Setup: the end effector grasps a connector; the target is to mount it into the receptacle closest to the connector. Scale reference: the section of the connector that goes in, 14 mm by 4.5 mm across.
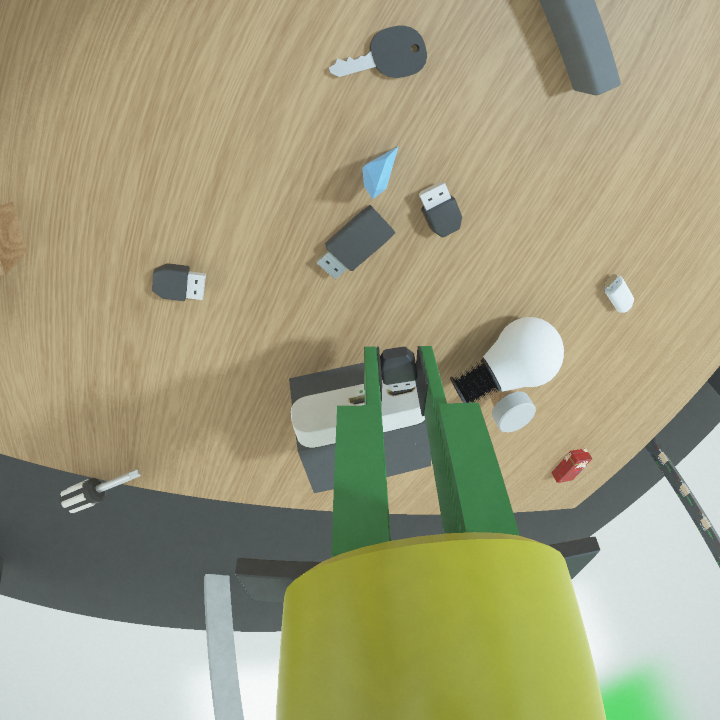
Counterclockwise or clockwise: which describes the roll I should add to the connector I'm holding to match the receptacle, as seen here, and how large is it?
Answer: Counterclockwise, 11°.

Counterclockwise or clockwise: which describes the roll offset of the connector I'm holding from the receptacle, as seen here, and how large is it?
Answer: Clockwise, 11°.

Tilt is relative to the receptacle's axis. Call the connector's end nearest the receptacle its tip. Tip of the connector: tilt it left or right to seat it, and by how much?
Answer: Left by 6°

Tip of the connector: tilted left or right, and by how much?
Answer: Right by 6°

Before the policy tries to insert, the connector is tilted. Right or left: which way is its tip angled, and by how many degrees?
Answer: Right, 6 degrees

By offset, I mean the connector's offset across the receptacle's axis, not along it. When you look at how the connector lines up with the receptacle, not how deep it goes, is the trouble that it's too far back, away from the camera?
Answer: No

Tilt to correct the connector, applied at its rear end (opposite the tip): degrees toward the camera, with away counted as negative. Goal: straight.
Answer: -7°
